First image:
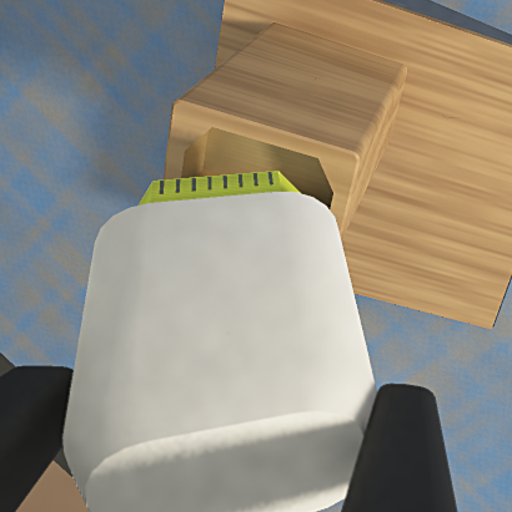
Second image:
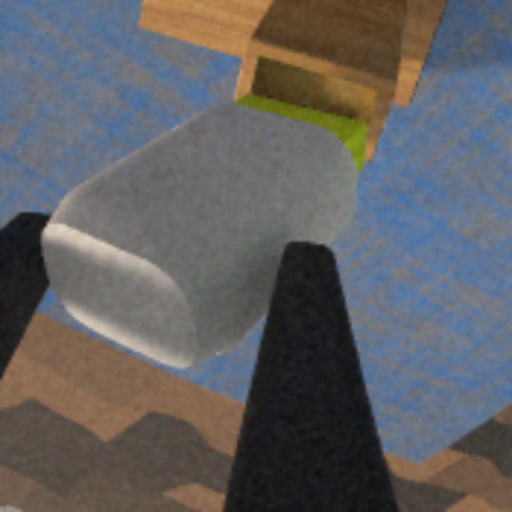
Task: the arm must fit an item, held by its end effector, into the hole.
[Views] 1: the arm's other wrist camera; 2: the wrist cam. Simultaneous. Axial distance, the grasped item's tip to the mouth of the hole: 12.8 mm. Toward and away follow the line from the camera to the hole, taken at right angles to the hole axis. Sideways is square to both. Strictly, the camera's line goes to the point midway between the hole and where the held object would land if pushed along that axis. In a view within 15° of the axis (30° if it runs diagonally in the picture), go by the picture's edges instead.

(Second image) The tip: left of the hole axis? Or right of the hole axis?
right
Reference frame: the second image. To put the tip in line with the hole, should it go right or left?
left
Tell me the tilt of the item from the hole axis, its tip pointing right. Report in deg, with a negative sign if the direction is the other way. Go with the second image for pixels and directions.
21
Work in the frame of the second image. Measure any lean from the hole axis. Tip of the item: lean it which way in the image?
Left
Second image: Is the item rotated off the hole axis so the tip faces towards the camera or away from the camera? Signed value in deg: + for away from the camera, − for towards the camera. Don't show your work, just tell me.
0
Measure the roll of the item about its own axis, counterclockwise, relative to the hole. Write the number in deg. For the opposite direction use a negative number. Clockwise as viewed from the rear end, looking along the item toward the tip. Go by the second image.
14
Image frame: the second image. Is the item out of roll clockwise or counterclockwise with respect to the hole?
counterclockwise
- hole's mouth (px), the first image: [259, 179]
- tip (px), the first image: [223, 213]
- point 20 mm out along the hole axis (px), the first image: [212, 240]
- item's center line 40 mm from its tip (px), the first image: [233, 412]
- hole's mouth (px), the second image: [310, 103]
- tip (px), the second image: [305, 142]
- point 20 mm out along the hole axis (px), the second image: [292, 162]
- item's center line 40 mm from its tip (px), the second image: [159, 259]
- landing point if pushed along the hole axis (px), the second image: [315, 106]
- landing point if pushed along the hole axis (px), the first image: [252, 176]
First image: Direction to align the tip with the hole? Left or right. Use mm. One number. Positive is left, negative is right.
-1.1
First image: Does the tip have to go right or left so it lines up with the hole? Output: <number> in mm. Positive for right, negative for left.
1.1
